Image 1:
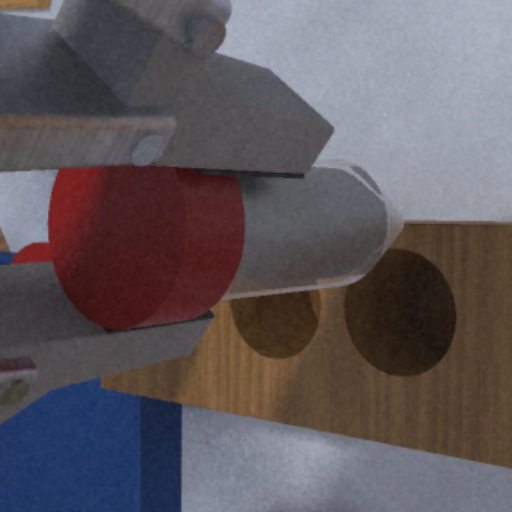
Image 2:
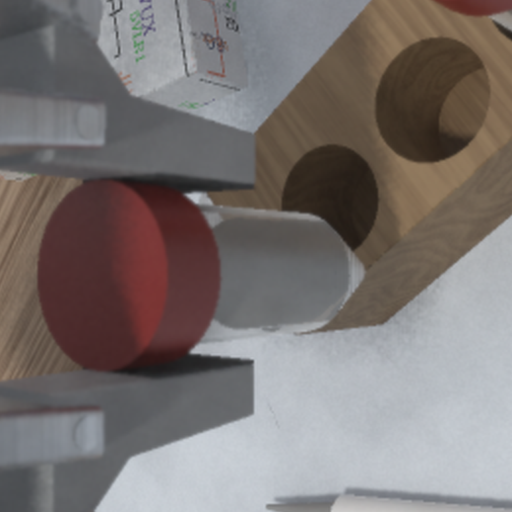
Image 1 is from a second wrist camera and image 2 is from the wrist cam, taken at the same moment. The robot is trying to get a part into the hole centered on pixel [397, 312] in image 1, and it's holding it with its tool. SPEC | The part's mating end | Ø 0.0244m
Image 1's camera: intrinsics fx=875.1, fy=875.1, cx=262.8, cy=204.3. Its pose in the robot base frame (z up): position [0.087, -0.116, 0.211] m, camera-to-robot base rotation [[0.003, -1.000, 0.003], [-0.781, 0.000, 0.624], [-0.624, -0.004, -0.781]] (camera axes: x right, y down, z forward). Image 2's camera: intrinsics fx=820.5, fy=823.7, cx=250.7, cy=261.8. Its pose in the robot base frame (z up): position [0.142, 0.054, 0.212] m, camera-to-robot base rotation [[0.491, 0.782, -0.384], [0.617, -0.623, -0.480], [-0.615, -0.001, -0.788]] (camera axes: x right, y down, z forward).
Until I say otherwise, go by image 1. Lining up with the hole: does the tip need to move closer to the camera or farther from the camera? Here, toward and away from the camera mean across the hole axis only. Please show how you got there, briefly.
Image 1: tip at [391, 222], hole at [397, 312]
Image 2: tip at [353, 271], hole at [328, 202]
Let g be the gap along the axis, d the offset away from image 1's camera, and s the offset downward in image 1
s ≈ -19.2 mm
In image 1 it looks -2.4 mm out along the axis: 0.51 g + 0.86 d + 0.08 s = -2.4
In image 2 it looks -7.5 mm out along the axis: 0.54 g - 0.49 d + 0.68 s = -7.5
Solving: g = 6.1 mm, d = -4.6 mm
So: Farther
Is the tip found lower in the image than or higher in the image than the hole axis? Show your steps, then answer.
Tip at [391, 222], hole at [397, 312]
Gap along the axis ≈ 6.2 mm
Pushed straight in, it lands at [406, 221]
Its miss has a component of 89.4 px up in the image
Scale that way ≈ 4.66 px/mm
Offset = 89.4 / 4.66 = 19.2 mm
So: Higher
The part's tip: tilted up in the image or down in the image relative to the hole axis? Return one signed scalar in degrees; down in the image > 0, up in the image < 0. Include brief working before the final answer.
Tip at [391, 222]
50 mm back along its center line: [235, 223]
If it were straight, that would be at [236, 225]
The difference has a component of 1.7 px up in the image
At about 6.05 px/mm, that's 1.7 / 6.05 = 0.3 mm
Its rear end leans asin(0.3 / 50) = 0° that way
So: 0
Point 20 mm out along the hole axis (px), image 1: [346, 321]
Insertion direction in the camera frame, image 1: [0.62, 0.00, 0.78]
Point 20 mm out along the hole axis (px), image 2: [279, 196]
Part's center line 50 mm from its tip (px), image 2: [210, 273]
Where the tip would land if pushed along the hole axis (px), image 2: [366, 271]
